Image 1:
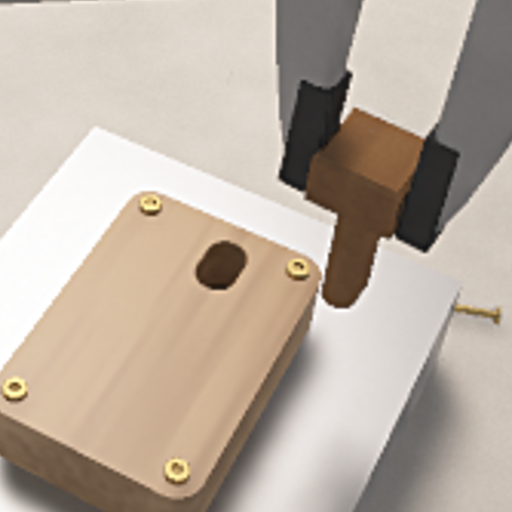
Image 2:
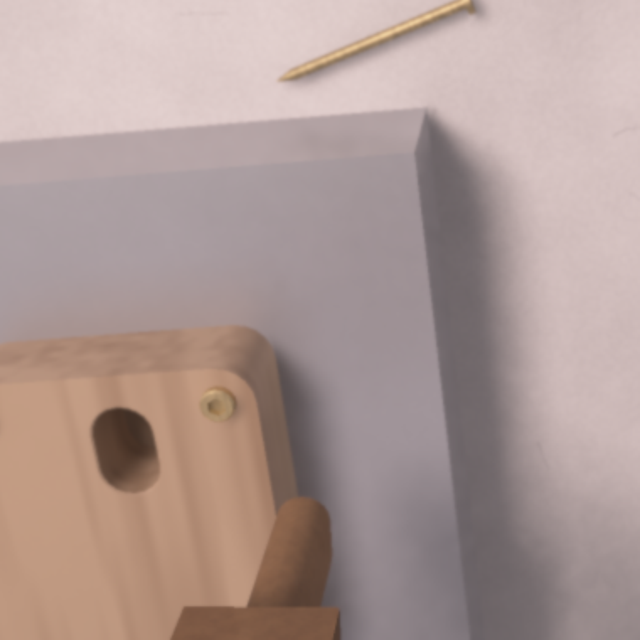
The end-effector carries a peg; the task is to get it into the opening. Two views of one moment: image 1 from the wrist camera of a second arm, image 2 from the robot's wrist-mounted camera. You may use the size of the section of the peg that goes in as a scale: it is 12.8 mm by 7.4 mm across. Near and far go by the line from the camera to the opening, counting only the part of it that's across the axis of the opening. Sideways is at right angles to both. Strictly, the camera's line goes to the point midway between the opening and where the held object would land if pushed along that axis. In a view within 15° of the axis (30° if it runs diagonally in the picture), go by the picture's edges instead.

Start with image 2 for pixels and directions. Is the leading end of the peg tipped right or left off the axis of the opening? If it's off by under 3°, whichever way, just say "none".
none
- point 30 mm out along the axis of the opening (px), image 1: [236, 169]
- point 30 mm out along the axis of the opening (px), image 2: [57, 570]
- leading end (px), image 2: [304, 537]
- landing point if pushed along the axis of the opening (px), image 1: [332, 338]
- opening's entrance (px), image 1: [221, 265]
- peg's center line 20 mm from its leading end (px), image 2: [278, 629]
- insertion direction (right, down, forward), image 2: [0.01, -0.34, 0.94]
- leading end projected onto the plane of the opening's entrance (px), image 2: [322, 473]

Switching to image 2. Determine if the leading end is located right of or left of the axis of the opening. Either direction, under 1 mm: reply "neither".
right

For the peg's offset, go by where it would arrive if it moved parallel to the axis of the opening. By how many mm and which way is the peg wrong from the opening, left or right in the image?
28 mm right

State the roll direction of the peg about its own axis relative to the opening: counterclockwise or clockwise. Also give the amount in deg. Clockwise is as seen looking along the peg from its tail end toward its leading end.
clockwise, 5°

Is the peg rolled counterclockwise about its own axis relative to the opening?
no
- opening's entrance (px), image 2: [126, 451]
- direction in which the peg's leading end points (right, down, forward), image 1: [-0.04, 0.75, 0.66]
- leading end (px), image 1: [344, 286]
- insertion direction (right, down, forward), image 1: [-0.04, 0.75, 0.66]
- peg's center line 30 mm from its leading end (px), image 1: [369, 182]

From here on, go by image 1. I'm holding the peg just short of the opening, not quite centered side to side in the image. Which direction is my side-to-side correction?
Leftward.

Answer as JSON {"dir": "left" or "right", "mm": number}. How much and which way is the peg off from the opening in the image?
{"dir": "right", "mm": 26}

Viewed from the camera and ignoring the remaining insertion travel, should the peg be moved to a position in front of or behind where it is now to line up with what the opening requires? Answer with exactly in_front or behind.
behind
